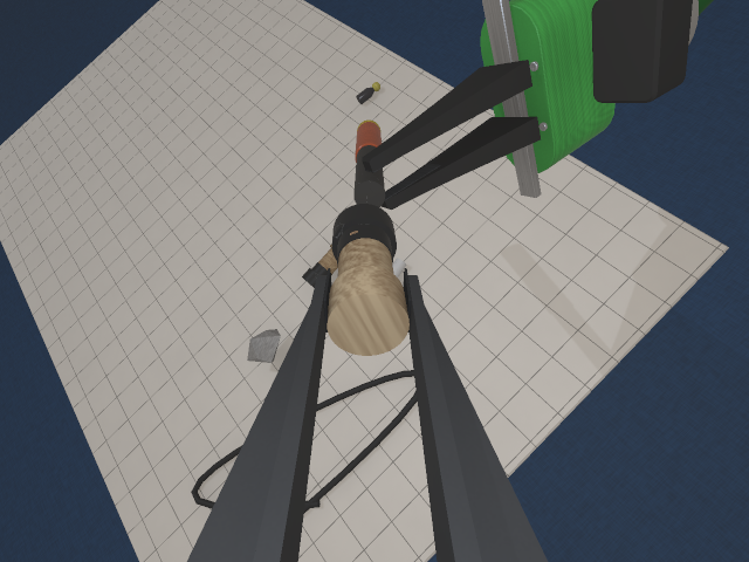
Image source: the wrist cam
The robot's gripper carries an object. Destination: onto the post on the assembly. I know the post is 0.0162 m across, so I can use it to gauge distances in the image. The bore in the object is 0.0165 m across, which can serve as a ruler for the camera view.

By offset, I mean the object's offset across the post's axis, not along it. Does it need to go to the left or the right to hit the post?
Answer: right

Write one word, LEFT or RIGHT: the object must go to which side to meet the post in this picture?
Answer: RIGHT

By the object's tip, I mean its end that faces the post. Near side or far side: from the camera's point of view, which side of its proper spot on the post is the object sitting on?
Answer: Far side

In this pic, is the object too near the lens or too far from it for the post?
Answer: Too far

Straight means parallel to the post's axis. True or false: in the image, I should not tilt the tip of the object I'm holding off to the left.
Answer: True
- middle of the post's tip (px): (369, 196)
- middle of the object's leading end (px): (363, 231)
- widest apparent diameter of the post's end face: 31 px
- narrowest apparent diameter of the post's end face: 30 px
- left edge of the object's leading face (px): (333, 231)
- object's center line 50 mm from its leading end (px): (367, 302)
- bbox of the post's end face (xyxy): [353, 180, 385, 210]
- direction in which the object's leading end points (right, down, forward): [-0.04, -0.58, 0.81]
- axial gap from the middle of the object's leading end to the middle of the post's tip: 37.5 mm
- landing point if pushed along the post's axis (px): (364, 198)
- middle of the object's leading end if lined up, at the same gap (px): (370, 229)
